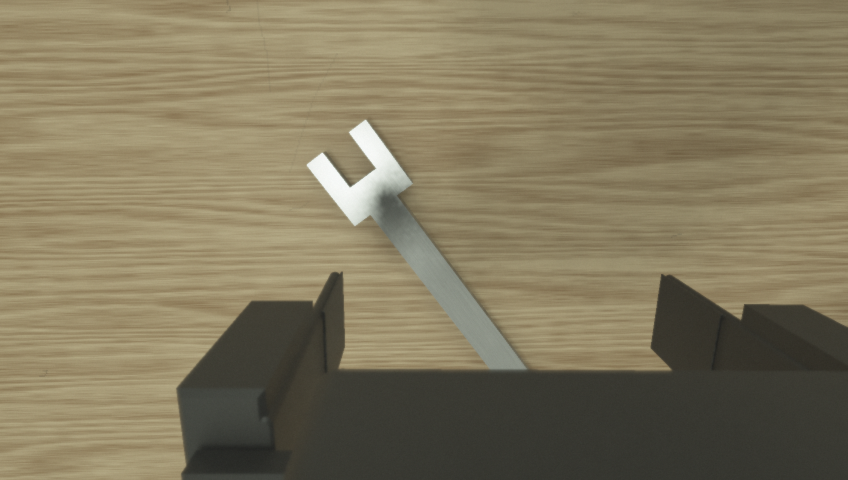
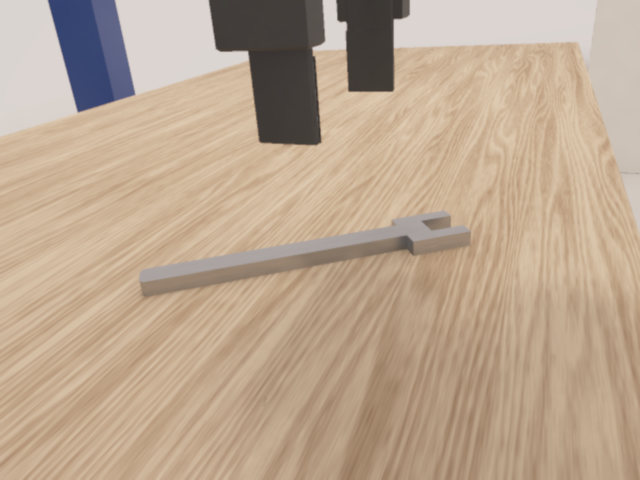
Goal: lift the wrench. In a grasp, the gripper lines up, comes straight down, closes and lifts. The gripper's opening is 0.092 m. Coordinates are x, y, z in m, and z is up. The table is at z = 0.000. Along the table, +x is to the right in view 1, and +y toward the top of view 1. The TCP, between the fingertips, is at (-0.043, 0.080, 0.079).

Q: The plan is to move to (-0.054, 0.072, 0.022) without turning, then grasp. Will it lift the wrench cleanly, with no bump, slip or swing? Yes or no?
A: No
